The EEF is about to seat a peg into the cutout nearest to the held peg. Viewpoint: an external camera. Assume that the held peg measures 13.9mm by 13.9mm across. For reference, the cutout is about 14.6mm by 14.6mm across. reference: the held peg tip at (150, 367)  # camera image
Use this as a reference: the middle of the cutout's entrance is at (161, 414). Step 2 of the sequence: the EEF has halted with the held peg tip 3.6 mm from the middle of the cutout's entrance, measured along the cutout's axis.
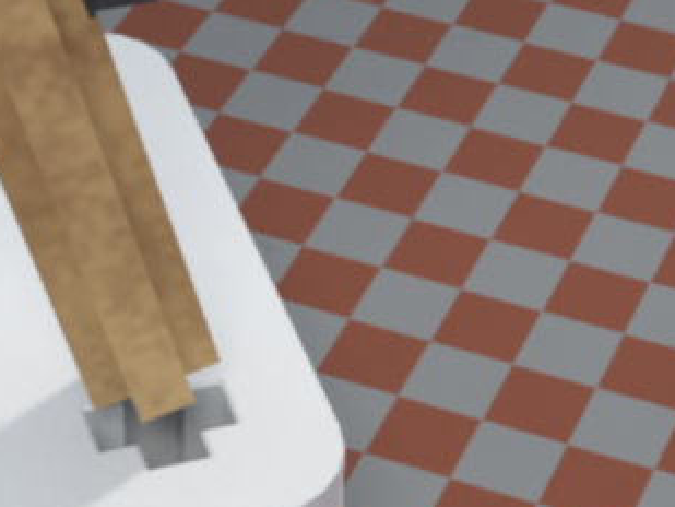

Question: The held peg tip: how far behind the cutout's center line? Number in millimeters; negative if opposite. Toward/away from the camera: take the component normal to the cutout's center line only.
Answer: 3.4

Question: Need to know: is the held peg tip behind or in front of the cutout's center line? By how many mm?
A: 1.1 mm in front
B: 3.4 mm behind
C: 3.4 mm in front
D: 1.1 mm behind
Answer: B

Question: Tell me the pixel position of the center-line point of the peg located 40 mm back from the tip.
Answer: (40, 82)

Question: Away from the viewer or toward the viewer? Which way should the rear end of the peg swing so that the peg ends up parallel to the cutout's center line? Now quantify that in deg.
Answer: Away, 4 degrees

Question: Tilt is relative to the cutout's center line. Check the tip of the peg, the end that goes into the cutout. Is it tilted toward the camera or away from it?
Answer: Away from it

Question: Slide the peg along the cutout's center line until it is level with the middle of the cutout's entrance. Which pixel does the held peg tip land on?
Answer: (152, 393)

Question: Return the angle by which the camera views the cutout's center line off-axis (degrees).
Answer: 47 degrees

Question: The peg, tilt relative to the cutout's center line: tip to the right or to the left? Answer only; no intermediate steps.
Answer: Right

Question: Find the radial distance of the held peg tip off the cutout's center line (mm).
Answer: 3.5 mm
